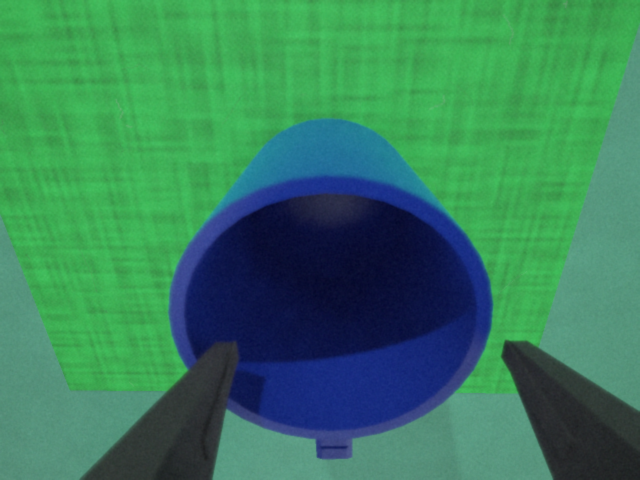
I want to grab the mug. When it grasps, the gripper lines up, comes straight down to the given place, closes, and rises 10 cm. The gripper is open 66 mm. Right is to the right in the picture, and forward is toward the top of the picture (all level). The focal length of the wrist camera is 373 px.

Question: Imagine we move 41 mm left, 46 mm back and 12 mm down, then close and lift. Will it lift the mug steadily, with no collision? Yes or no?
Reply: No

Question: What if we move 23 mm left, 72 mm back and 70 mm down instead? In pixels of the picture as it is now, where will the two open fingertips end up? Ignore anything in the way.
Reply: (234, 363) and (365, 362)

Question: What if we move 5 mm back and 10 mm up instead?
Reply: (230, 399) and (517, 397)
